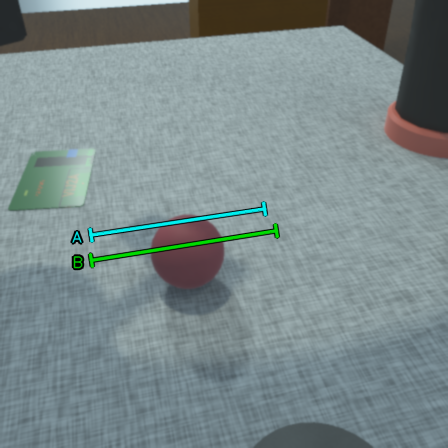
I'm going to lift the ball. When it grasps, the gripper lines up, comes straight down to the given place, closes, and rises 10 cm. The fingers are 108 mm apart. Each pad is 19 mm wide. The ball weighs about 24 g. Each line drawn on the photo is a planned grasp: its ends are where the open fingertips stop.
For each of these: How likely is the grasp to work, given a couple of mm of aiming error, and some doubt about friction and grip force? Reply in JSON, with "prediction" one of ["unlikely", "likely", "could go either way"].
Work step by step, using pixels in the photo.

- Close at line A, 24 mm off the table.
Open fingertips: [91, 235] and [264, 208]
Way in: clear.
The fingers overlap it by 11 mm from their tips.
They only catch its edge, so the first finger pushes it aside.
Answer: {"prediction": "unlikely"}
